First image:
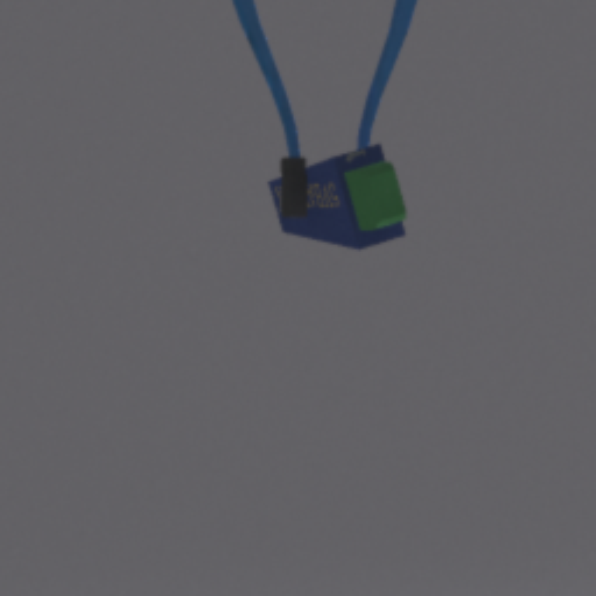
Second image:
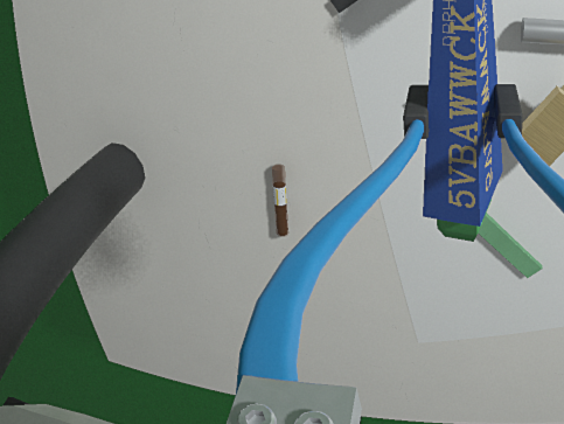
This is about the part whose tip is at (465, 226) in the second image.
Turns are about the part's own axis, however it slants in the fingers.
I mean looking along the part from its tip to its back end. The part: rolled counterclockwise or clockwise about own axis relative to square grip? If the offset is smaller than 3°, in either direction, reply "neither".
Counterclockwise
